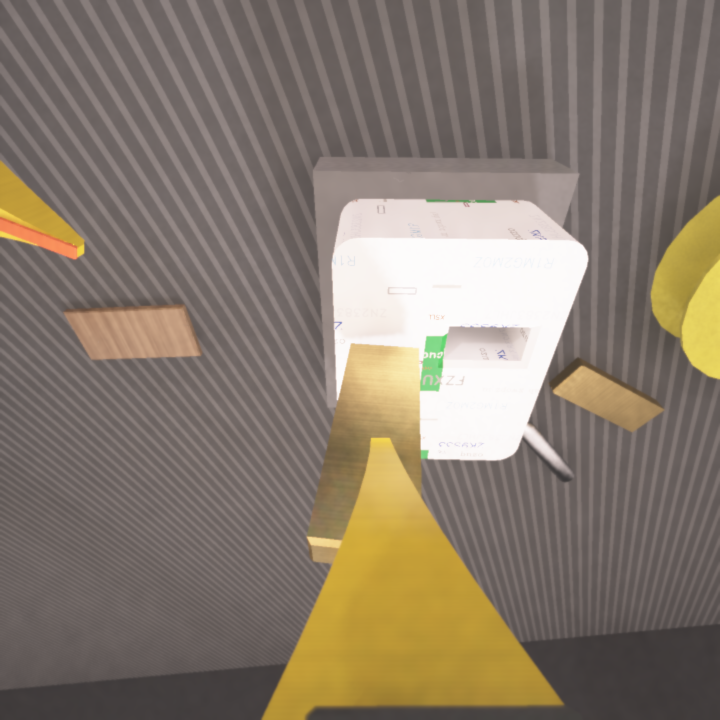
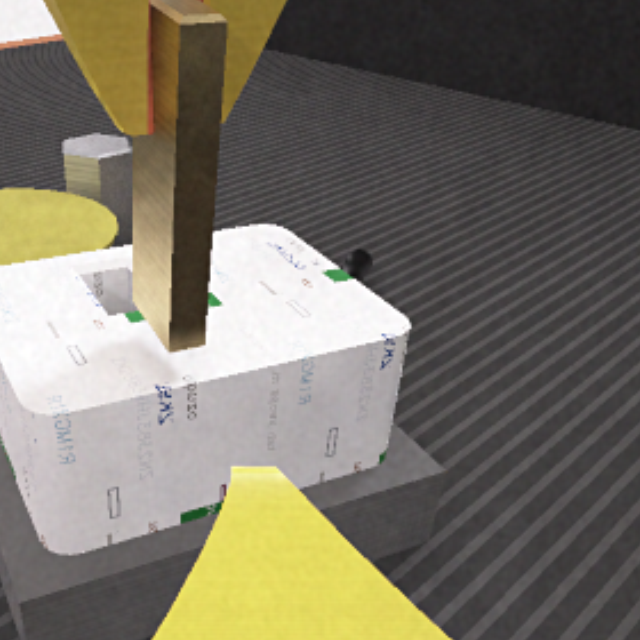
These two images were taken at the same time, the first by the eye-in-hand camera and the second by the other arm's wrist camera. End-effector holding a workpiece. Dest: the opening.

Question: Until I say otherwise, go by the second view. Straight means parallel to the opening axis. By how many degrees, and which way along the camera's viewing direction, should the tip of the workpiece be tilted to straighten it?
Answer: 5° toward the camera
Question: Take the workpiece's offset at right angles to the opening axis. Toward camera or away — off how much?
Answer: 32.7 mm toward the camera.
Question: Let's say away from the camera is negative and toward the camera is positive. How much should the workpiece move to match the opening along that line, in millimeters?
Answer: -32.7 mm
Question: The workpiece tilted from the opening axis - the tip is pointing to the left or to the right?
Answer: Left
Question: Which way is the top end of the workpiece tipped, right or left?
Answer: It's tipped right.
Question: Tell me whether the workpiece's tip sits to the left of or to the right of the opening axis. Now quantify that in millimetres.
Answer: 11.2 mm right
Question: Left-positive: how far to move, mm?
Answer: 11.2 mm
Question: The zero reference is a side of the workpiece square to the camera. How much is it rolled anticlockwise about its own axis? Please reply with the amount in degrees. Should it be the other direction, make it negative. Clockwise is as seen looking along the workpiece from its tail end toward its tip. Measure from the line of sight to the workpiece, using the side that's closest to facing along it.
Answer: 23
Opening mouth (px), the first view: [487, 347]
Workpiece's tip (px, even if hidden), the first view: [384, 354]
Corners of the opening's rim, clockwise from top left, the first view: [449, 329], [534, 330], [522, 364], [444, 363]
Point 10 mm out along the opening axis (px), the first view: [495, 366]
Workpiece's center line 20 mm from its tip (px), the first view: [380, 396]
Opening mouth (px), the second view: [119, 284]
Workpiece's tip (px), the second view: [167, 326]
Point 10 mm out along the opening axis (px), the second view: [117, 247]
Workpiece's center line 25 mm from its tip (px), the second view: [171, 222]
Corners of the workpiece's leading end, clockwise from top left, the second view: [138, 306], [164, 301], [199, 347], [171, 353]
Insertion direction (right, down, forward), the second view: [-0.01, 0.80, 0.59]
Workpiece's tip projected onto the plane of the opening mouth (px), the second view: [168, 346]
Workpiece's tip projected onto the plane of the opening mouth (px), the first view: [383, 344]
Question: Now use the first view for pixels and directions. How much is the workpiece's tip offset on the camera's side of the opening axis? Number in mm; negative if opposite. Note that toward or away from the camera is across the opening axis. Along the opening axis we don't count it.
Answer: 10.8
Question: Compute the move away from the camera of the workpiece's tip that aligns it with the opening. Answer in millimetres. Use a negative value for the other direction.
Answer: 10.8
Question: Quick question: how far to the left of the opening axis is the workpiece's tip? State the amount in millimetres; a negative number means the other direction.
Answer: 32.9
